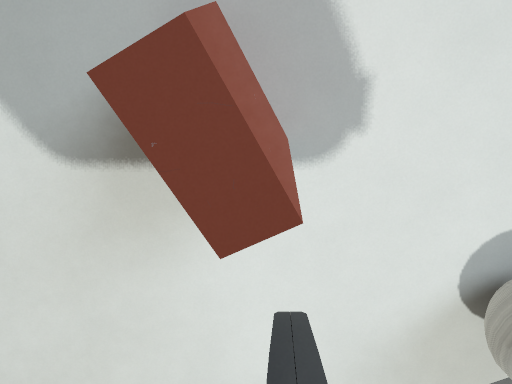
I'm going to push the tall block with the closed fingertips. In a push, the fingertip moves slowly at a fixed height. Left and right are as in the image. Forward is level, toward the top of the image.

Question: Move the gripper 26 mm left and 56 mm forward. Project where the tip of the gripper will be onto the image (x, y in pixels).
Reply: (204, 171)

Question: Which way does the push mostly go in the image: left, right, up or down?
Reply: up

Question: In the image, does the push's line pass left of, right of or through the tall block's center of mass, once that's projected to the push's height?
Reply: Left of it

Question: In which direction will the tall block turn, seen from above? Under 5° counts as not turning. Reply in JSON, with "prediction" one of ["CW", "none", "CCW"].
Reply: {"prediction": "CW"}
